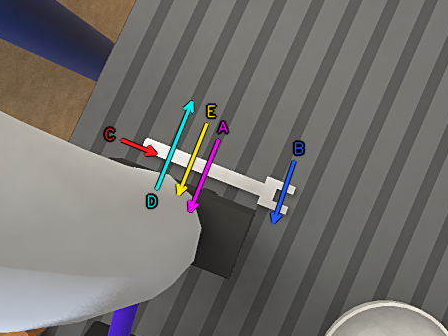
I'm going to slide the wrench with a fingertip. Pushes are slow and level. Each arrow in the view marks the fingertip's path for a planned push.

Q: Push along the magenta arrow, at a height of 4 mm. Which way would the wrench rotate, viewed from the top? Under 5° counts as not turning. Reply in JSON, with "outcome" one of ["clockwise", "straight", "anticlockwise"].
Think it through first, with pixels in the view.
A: The push goes from [218, 140] to [190, 210].
In the view, it goes mostly down.
The center of mass is at [224, 174].
The push's line passes left of the center of mass.
Pushing down, left of the center of mass, turns it counterclockwise.
Answer: {"outcome": "anticlockwise"}
